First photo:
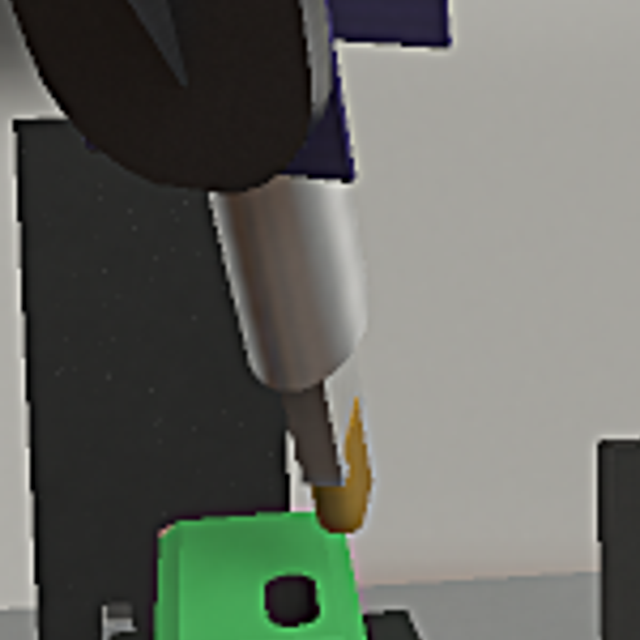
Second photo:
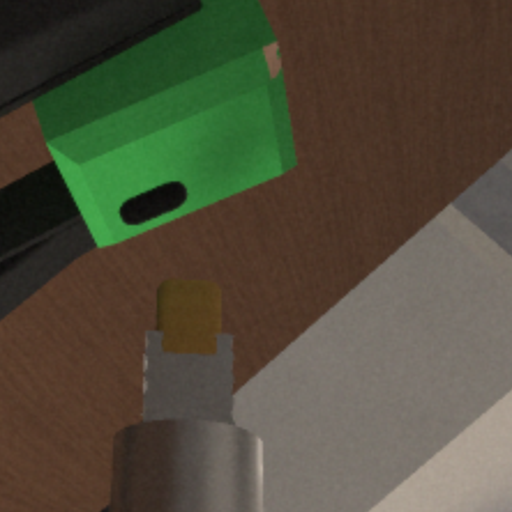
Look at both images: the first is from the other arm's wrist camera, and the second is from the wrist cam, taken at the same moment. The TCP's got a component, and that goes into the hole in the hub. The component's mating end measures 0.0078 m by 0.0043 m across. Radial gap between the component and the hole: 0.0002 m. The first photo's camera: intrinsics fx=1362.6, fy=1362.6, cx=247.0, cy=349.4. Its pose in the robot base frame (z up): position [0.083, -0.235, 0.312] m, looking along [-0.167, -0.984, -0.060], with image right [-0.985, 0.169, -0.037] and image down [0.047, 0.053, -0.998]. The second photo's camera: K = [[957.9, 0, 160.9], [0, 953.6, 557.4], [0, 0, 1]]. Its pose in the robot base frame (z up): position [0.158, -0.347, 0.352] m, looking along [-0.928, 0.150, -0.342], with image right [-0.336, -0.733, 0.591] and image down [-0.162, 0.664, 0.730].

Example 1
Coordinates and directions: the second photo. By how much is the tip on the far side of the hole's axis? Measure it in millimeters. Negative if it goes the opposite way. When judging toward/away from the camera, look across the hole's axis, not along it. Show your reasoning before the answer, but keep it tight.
The second photo: tip at (189, 291), hole at (153, 203)
The first photo: tip at (345, 503), hole at (291, 599)
Let g be the gap along the axis, d the offset away from the second photo's camera, and s the offset to the right in the second photo
s ≈ 0.4 mm
In the second photo it looks 10.9 mm out along the axis: 0.76 g + 0.65 d = 10.9
In the first photo it looks 5.5 mm across the axis (right is positive): 1.0 d - 0.02 s = 5.5
Solving: g = 9.6 mm, d = 5.5 mm
So: 5.5
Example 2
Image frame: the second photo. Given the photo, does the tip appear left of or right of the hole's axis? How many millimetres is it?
0.4 mm right
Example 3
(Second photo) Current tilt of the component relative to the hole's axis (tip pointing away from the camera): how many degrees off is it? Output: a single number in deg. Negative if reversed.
7
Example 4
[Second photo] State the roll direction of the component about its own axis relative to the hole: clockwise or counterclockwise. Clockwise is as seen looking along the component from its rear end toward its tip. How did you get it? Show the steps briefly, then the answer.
Across its tip, its midline runs from (157, 289) to (221, 292)
Matched to the hole, that would run from (158, 296) to (220, 286)
So it's rolled about 17° clockwise
So: clockwise
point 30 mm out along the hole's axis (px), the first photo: (271, 299)
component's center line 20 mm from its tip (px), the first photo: (312, 335)
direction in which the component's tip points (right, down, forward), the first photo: [0.18, 0.75, 0.63]
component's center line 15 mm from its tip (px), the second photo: (188, 393)
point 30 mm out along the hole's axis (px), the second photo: (230, 412)
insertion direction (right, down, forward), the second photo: [-0.28, -0.89, 0.36]
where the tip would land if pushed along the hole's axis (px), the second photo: (166, 230)
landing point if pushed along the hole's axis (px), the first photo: (350, 593)
